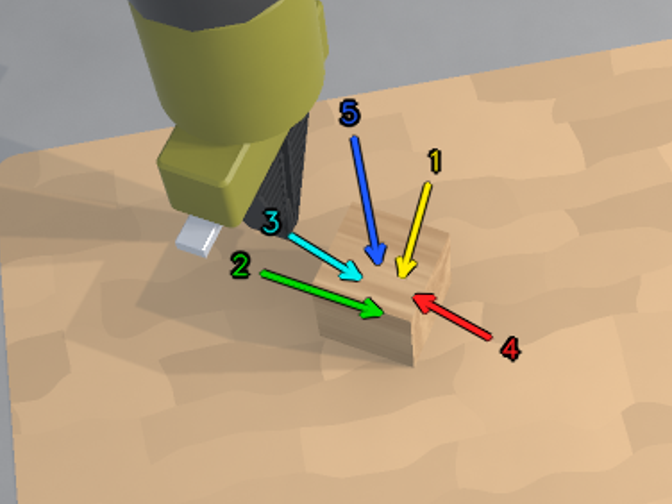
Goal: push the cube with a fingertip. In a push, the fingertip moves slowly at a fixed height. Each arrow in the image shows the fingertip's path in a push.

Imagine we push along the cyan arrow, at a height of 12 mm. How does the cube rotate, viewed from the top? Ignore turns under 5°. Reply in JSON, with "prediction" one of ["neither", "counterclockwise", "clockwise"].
{"prediction": "neither"}
